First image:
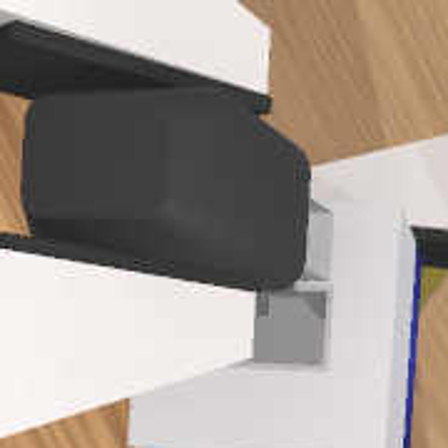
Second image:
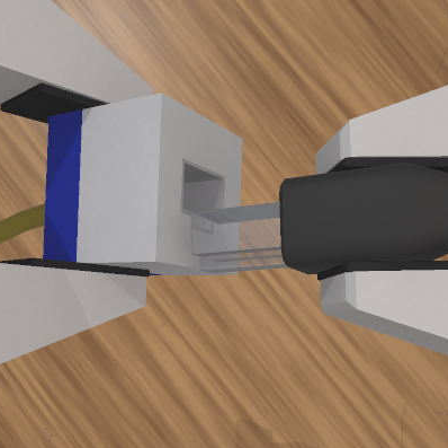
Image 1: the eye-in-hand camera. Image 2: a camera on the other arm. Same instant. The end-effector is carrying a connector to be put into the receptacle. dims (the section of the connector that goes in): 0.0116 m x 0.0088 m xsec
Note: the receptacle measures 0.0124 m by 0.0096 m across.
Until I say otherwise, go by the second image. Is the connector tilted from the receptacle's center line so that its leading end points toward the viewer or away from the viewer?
Toward

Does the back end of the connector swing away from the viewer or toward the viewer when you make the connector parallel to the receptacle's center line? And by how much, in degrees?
9° toward

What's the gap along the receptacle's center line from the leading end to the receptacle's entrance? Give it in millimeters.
1.1 mm

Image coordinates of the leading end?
(204, 238)

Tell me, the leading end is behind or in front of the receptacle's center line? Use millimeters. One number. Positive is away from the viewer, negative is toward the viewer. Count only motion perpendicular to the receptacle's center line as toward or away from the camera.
-2.5

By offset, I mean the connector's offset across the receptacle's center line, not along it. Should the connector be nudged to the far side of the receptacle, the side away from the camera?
Yes

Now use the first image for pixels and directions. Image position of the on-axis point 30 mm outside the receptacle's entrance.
(183, 256)

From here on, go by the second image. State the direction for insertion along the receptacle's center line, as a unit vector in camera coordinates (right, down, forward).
[-0.83, -0.02, 0.55]

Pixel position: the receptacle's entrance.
(203, 193)

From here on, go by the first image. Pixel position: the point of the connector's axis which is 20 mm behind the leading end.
(195, 206)

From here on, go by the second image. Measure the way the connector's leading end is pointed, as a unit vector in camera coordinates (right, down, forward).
[-0.91, 0.04, 0.42]

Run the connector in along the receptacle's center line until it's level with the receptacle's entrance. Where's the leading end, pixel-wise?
(198, 238)

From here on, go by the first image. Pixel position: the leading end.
(276, 246)

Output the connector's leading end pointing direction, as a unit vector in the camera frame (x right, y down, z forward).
[0.27, 0.01, 0.96]

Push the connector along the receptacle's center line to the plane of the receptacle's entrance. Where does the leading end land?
(278, 249)

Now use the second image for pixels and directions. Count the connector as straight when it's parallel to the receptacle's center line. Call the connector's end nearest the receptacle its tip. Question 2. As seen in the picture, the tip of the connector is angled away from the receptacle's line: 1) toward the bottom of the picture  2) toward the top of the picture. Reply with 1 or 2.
1

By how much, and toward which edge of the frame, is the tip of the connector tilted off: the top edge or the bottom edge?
2° toward the bottom edge

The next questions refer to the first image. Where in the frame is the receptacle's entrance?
(263, 326)

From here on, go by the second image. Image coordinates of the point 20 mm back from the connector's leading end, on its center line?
(326, 226)
